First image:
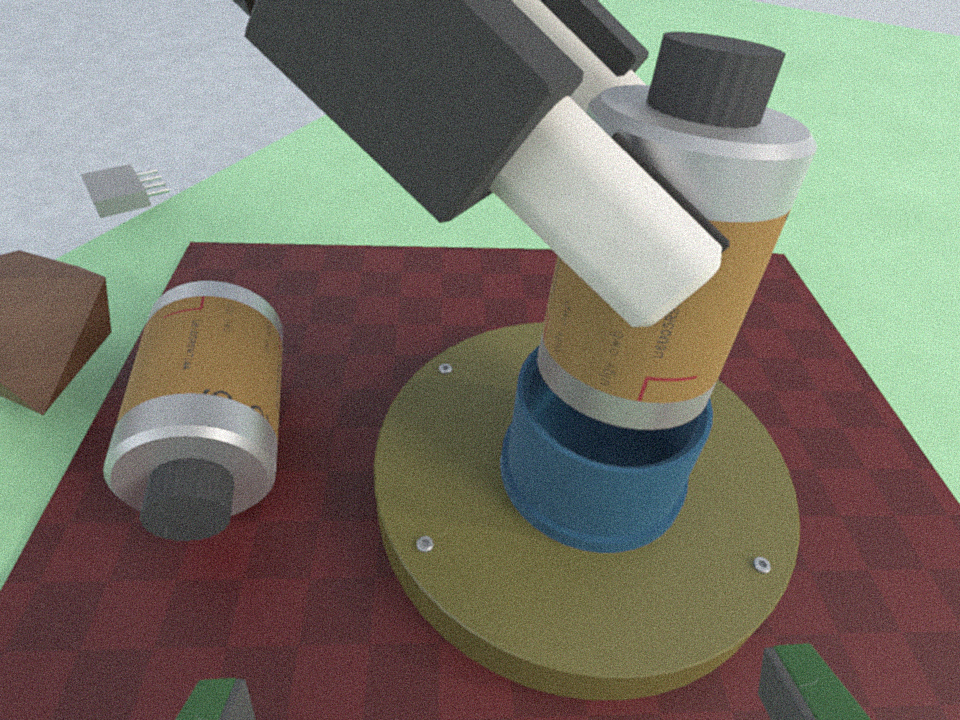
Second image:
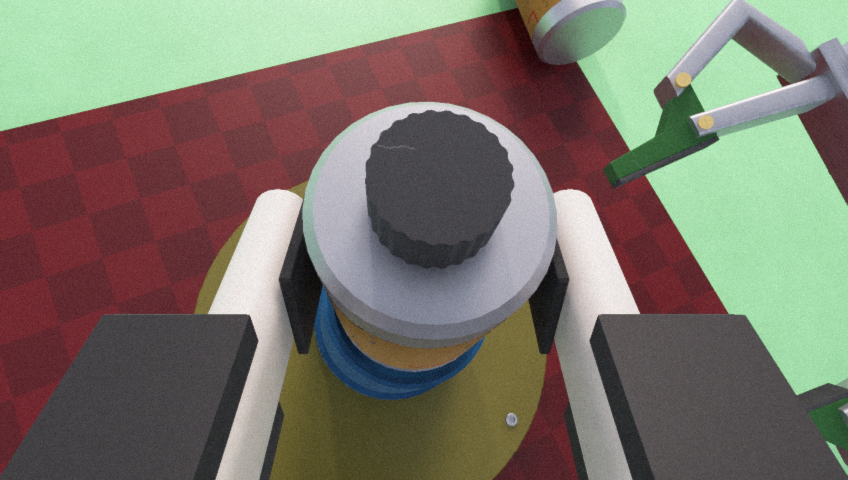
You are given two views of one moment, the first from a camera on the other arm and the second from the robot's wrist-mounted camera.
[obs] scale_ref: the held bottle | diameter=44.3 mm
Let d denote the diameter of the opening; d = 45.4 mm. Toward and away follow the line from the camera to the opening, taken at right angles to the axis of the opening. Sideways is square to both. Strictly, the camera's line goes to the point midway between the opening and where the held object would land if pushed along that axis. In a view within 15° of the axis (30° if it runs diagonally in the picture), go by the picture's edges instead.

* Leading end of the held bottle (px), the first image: [620, 376]
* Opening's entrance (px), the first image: [613, 392]
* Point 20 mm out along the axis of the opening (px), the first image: [630, 337]
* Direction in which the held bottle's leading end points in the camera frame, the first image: [-0.11, 0.80, 0.59]
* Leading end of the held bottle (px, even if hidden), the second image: [413, 294]
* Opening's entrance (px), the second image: [409, 300]
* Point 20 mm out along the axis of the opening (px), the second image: [423, 284]
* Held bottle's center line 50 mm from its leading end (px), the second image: [425, 238]
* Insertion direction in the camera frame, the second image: [-0.21, 0.32, 0.92]
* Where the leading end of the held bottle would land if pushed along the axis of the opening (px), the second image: [408, 299]
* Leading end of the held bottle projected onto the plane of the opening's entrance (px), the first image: [615, 393]
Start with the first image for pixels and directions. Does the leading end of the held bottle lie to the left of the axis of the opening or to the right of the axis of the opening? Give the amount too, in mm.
Right, 0.3 mm
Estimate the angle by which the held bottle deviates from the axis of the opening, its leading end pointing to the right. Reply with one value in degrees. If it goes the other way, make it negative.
0
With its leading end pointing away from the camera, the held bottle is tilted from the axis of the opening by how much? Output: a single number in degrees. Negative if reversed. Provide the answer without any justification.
-8
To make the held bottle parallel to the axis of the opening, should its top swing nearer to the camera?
Yes
